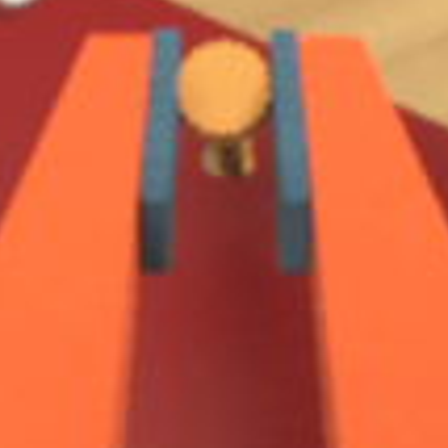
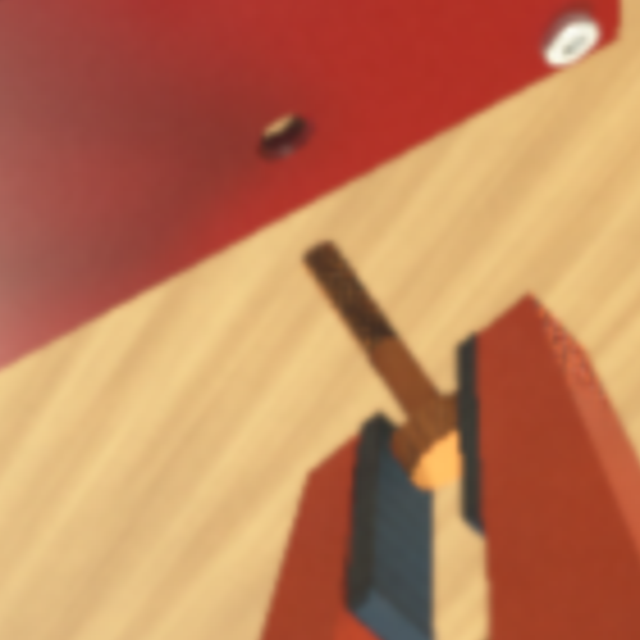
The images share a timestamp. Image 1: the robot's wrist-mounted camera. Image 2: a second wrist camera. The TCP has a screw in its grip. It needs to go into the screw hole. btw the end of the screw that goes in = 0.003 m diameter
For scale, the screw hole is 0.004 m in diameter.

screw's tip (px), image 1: (235, 162)
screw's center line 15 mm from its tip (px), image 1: (226, 105)
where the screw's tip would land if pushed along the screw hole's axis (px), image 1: (235, 210)
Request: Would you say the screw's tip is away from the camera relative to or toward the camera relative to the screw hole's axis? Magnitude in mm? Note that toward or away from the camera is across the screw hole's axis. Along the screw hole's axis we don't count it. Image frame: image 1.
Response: toward, 5.3 mm
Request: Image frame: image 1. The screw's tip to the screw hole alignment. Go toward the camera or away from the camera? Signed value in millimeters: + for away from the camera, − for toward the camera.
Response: 5.3
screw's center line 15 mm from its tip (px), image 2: (424, 407)
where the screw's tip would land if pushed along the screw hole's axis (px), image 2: (238, 129)
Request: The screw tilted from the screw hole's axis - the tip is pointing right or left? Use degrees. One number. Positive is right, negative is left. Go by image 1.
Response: 3
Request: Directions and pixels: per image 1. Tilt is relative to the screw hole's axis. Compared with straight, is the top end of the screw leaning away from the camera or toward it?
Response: Toward
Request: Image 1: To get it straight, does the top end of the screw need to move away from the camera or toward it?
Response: Away
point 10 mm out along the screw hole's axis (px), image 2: (349, 234)
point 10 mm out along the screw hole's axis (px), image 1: (222, 111)
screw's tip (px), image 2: (318, 253)
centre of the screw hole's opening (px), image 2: (286, 138)
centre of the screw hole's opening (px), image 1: (223, 152)
